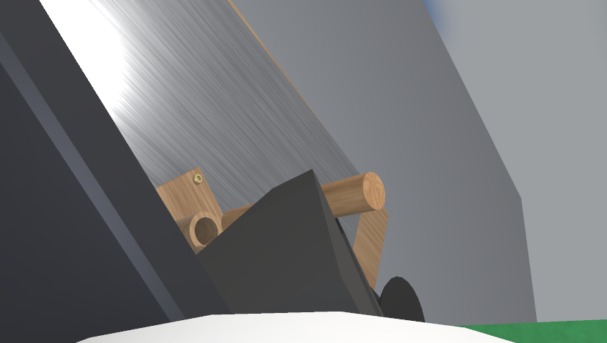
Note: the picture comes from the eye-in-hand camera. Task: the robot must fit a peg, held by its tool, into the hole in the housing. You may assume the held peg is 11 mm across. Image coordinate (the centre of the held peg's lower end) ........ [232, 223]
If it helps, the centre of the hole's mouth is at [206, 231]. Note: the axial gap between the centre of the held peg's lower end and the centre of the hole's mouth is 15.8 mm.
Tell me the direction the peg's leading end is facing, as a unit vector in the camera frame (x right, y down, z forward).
[-0.72, 0.23, 0.66]
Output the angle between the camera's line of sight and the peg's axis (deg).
37°
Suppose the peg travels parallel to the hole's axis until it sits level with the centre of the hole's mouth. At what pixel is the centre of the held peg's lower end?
[207, 230]
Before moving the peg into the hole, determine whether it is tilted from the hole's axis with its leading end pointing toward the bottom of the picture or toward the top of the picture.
Up
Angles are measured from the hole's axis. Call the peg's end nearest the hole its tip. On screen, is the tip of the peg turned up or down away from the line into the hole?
up
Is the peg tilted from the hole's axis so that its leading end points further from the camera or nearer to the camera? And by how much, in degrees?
Further, 6°
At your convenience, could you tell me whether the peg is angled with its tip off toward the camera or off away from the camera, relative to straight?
Away
